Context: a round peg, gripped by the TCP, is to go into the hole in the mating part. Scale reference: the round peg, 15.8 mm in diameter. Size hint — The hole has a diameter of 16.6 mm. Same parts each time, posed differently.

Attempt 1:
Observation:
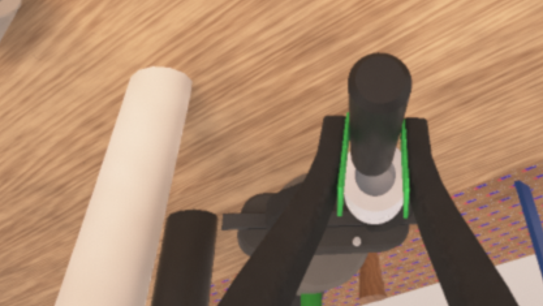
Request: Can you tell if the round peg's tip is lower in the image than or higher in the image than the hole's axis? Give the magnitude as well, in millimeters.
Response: higher, 2.1 mm
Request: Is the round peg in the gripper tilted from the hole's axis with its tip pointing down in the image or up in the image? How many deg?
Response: up, 2°
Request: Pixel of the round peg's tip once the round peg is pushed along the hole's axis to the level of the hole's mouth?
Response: (371, 168)
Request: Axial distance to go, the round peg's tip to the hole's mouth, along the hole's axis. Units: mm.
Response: Hard to tell from nearly end-on: about 9 to 32 mm. A look from the side would help.

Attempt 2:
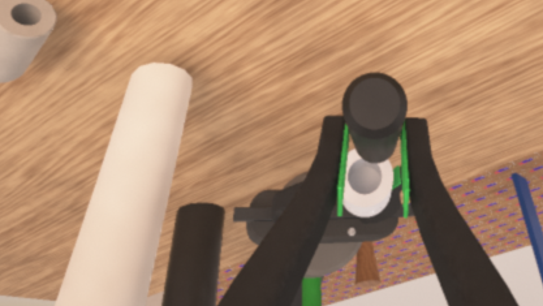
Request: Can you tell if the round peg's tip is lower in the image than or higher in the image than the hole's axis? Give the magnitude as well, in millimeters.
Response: lower, 0.9 mm
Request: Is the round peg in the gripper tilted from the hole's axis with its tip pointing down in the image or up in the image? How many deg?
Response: up, 9°
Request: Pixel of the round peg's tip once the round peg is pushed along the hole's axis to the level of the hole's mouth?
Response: (374, 177)
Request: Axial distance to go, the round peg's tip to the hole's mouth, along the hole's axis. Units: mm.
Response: Hard to tell from nearly end-on: about 49 to 76 mm. A look from the side would help.

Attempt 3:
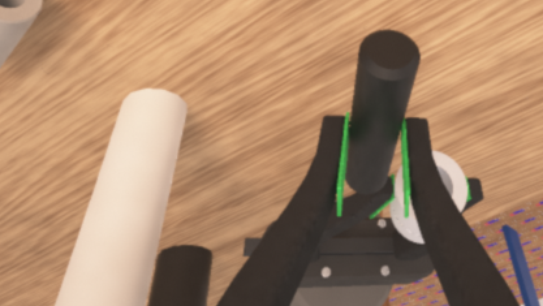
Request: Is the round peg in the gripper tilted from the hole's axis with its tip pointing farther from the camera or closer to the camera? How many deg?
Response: closer, 6°
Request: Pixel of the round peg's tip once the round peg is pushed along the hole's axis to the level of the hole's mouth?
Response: (364, 184)
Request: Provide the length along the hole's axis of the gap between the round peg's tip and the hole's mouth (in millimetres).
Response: 11.8 mm

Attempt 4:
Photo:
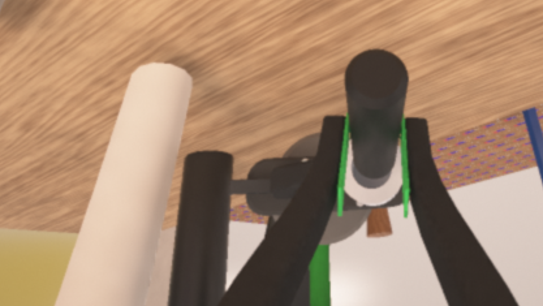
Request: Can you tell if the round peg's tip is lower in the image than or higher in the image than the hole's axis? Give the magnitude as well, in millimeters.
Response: higher, 1.5 mm
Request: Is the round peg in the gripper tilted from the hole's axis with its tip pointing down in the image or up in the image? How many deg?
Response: down, 9°
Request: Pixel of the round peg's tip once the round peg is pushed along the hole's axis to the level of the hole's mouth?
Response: (375, 162)
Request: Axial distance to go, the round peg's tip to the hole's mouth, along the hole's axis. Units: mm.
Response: Hard to tell from nearly end-on: about 8 to 30 mm. A look from the side would help.

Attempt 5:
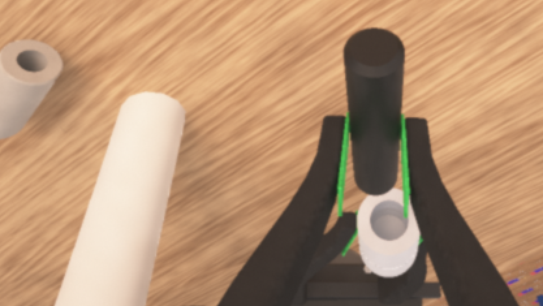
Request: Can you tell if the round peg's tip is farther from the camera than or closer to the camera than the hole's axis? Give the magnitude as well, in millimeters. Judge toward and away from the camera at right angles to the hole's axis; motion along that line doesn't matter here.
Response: closer, 1.3 mm
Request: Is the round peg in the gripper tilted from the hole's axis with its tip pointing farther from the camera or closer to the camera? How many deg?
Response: 0°
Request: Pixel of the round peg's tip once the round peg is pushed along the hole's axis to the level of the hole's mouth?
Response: (376, 222)
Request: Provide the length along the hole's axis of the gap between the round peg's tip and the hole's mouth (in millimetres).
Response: 46.4 mm

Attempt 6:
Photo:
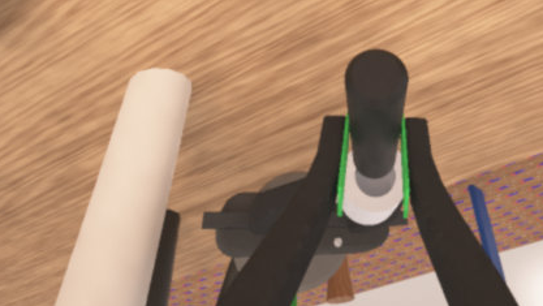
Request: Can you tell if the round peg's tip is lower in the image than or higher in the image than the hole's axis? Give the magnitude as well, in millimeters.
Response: higher, 1.2 mm
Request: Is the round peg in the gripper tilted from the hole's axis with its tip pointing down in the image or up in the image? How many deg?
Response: 0°
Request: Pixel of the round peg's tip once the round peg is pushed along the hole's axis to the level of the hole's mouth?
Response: (369, 171)
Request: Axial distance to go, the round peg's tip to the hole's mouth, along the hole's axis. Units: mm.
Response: Hard to tell from nearly end-on: about 10 to 33 mm. A look from the side would help.
